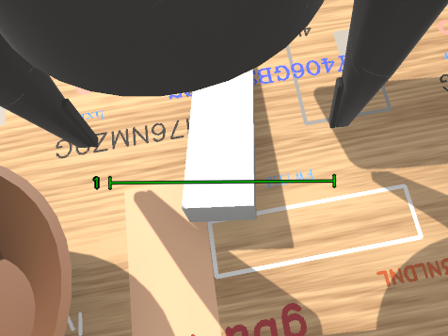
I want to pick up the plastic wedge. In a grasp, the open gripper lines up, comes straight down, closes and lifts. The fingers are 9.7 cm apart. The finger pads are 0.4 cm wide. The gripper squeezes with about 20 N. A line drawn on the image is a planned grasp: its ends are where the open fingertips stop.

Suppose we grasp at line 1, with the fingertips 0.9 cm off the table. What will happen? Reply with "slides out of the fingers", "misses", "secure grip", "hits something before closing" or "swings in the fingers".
secure grip
